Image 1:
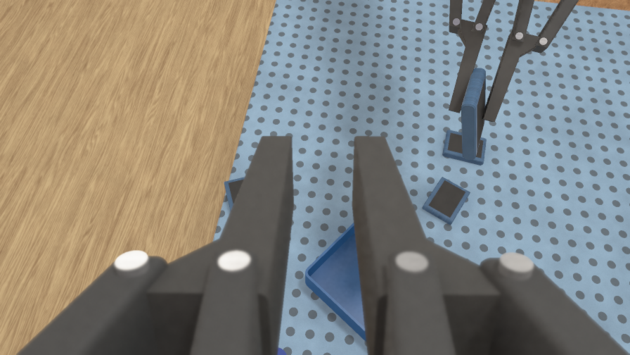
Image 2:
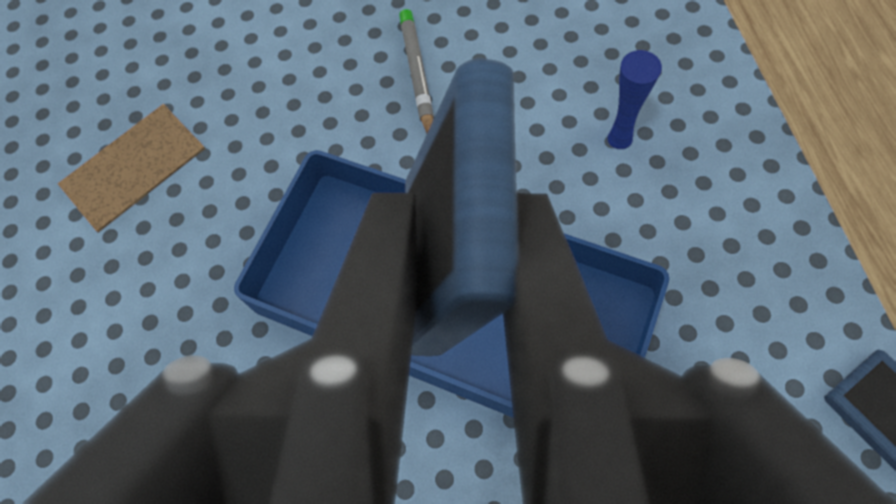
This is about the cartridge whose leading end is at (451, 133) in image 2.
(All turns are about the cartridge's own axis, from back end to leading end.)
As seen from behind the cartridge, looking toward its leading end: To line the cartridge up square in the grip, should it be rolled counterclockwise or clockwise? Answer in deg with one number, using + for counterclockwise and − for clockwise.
15

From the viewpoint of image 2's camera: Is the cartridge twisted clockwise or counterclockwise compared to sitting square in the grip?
Clockwise

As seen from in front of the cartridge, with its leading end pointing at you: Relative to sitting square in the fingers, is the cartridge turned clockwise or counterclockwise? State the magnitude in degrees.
Counterclockwise, 15 deg
